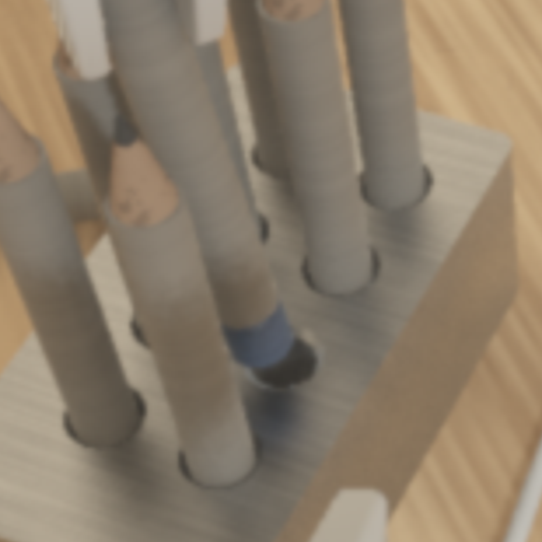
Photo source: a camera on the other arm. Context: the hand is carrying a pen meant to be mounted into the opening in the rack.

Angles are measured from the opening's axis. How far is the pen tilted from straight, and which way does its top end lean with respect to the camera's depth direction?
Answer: 2.1 degrees, top end away from the camera
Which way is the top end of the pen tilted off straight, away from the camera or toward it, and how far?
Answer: Away from the camera, 2.1 degrees
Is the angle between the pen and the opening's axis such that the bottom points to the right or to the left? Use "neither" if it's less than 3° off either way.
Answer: right
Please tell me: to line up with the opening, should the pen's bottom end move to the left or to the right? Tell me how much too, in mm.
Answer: right, 2.2 mm
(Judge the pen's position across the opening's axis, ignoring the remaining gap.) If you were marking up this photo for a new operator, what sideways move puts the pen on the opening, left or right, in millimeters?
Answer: Right, 2.2 mm
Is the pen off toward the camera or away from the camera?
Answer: toward the camera
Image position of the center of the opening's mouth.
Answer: (282, 357)
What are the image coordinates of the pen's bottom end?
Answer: (262, 347)
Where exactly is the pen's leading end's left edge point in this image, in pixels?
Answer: (238, 354)
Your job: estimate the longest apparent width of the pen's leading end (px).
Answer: 50 px
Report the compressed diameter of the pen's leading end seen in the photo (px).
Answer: 37 px
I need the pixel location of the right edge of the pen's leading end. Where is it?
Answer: (286, 340)
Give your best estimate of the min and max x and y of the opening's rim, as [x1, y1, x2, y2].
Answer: [249, 331, 316, 383]
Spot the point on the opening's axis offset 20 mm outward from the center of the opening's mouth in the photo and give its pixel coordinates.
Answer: (258, 252)
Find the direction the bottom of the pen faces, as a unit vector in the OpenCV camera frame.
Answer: [0.13, 0.57, 0.81]
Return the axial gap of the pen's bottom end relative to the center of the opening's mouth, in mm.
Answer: 4.8 mm
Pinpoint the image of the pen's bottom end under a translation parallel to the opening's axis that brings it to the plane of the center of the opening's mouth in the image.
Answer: (268, 370)
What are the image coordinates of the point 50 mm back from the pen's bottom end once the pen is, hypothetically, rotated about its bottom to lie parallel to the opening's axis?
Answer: (187, 41)
